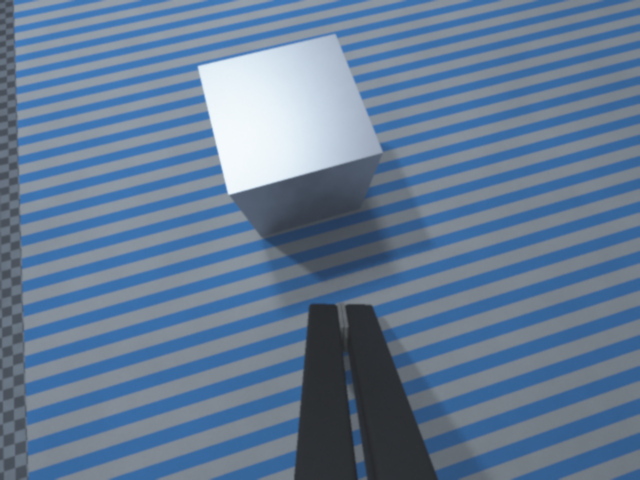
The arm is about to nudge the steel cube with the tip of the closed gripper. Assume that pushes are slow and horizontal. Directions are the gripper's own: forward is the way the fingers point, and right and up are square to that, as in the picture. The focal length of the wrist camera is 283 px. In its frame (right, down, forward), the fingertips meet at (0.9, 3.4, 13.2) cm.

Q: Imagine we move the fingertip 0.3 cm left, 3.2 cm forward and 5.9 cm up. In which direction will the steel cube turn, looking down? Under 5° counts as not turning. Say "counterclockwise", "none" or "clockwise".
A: counterclockwise

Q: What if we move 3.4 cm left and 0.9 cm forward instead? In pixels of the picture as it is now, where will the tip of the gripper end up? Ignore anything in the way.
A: (271, 303)

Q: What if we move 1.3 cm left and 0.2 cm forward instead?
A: (311, 311)
